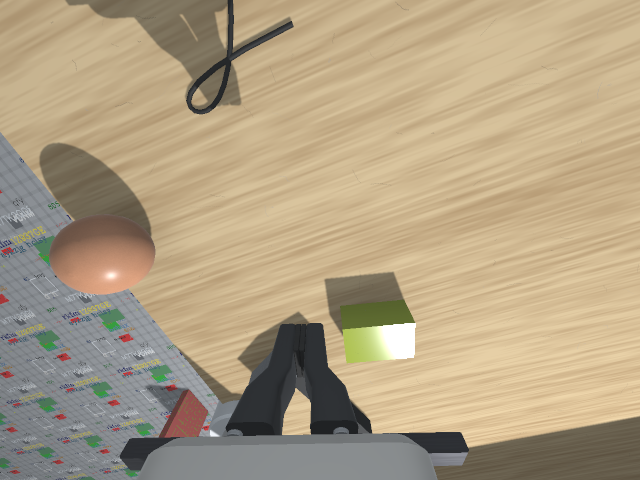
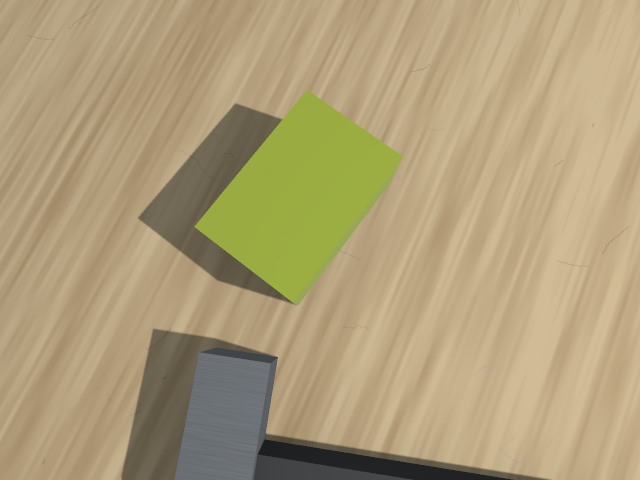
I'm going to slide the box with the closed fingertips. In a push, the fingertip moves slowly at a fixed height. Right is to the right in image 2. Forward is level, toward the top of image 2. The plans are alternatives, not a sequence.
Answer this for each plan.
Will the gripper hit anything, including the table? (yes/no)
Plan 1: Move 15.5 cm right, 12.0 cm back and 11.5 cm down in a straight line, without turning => yes
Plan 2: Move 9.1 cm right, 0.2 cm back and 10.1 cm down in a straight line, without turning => yes
